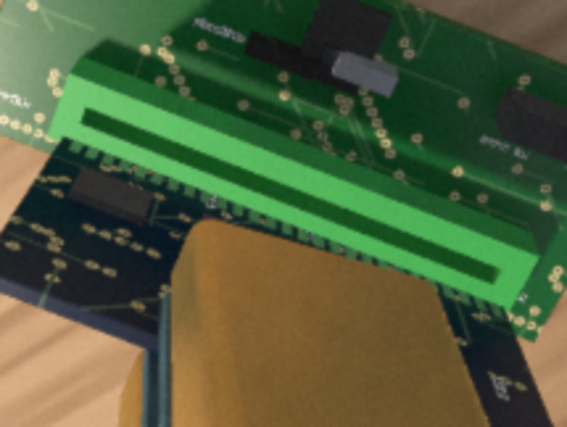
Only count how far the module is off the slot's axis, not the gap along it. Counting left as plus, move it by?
-0.7 mm
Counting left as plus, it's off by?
0.7 mm
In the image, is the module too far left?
Yes
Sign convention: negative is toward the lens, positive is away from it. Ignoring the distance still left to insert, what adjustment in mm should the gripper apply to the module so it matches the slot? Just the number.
1.1
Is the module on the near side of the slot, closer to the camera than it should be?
Yes
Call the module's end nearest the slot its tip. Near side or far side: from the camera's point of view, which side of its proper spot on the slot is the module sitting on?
Near side
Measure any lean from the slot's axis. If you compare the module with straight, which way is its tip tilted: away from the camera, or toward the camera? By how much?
Away from the camera, 6 degrees
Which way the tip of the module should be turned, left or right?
It should be turned to the right.
